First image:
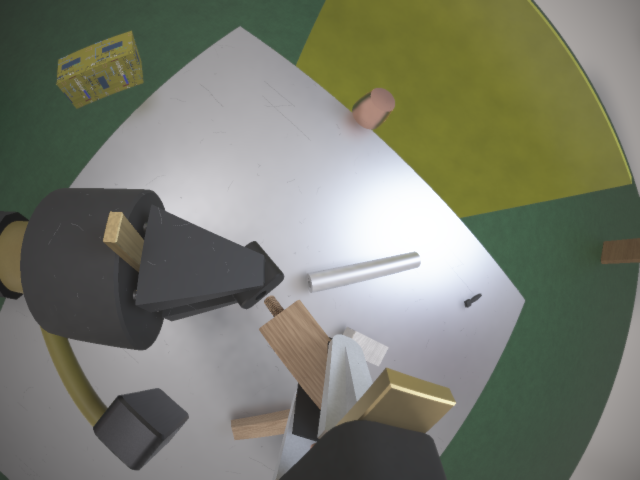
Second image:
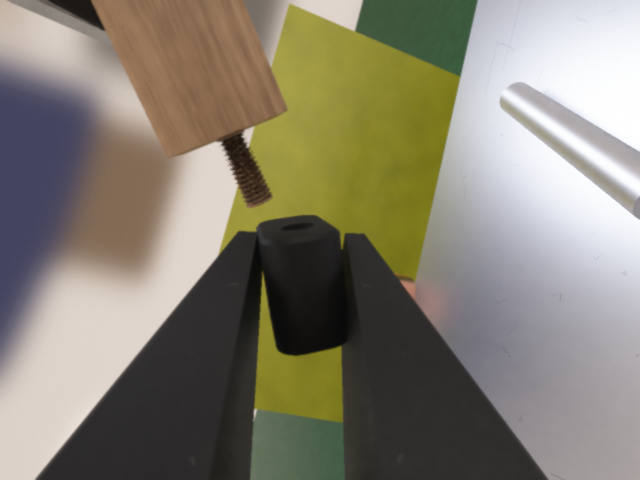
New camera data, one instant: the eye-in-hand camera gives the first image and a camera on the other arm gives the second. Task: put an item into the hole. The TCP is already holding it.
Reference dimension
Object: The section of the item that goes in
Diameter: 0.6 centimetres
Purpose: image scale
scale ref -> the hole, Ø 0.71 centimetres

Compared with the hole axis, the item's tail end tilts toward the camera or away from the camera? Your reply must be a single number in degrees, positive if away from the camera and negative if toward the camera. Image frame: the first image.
-16

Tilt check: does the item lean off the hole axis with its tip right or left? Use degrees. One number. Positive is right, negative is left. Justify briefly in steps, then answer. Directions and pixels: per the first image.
Tip at (268, 299)
30 mm back along its center line: (306, 349)
If it were straight, that would be at (311, 348)
The difference has a component of 4.5 px left
At about 2.27 px/mm, that's 4.5 / 2.27 = 2.0 mm
Its tail end leans asin(2.0 / 30) = 4° that way, so its tip points right
Answer: +4

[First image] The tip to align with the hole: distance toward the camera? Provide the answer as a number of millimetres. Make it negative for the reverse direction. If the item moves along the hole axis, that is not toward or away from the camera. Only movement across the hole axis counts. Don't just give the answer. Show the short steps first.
The first image: tip at (268, 299), hole at (261, 295)
The second image: tip at (260, 202), hole at (297, 226)
Let g be the gap along the axis, d the offset away from the first image's camera, and s the offset to the right in the first image
s ≈ 1.7 mm
In the first image it looks 3.8 mm out along the axis: 0.97 g + 0.26 d = 3.8
In the second image it looks -6.9 mm across the axis (right is positive): 0.99 d - 0.12 s = -6.9
Solving: g = 5.7 mm, d = -6.8 mm
Answer: -6.8
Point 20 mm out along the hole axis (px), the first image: (287, 326)
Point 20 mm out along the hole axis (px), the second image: (284, 125)
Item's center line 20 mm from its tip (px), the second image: (216, 104)
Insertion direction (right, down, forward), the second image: [0.11, 0.97, 0.22]
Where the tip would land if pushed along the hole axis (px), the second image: (264, 230)
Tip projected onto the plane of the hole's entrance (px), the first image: (261, 290)
